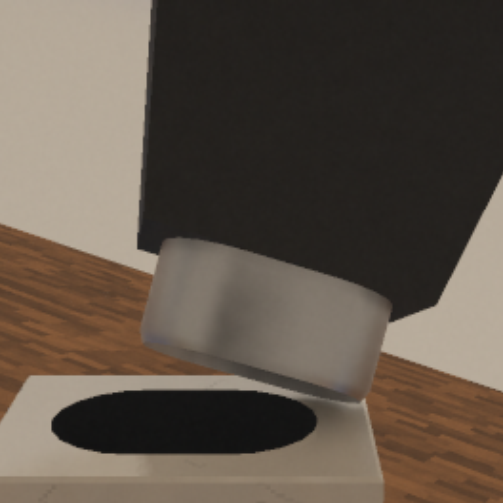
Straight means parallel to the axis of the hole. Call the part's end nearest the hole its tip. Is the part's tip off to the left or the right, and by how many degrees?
The left, 15.9°

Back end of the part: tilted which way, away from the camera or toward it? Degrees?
Away from the camera, 23.1°

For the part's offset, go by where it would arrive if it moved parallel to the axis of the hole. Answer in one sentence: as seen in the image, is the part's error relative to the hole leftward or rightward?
Its error is rightward.
